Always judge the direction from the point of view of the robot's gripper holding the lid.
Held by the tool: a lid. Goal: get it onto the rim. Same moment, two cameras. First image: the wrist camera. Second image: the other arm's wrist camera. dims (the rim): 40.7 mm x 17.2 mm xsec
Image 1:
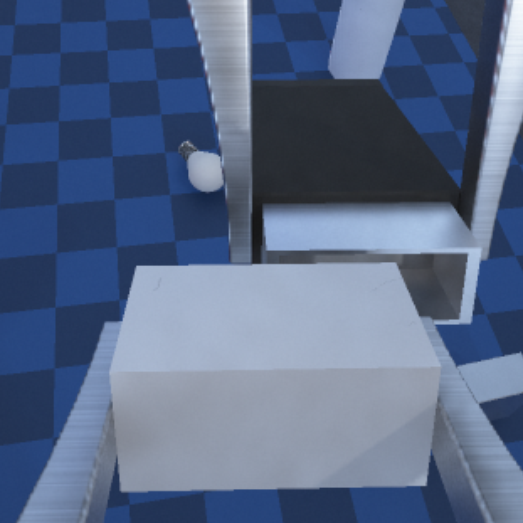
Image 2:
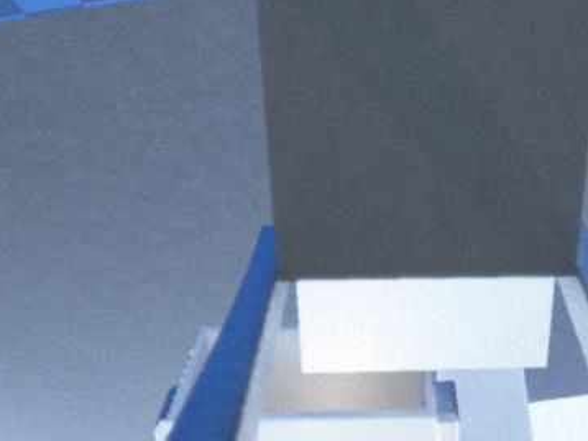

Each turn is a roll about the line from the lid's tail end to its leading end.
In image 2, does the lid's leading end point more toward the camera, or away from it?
Toward
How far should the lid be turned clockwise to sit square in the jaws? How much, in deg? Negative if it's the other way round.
0
